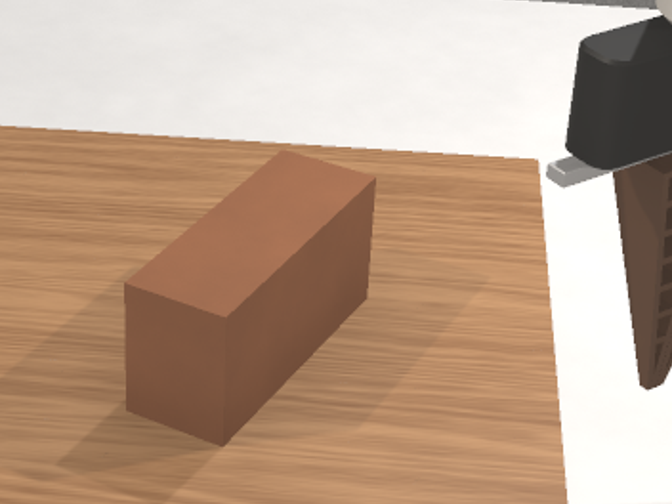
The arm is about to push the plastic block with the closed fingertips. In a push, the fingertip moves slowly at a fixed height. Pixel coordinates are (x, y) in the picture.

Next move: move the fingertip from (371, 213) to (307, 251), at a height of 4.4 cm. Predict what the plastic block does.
It slides along with almost no turn.
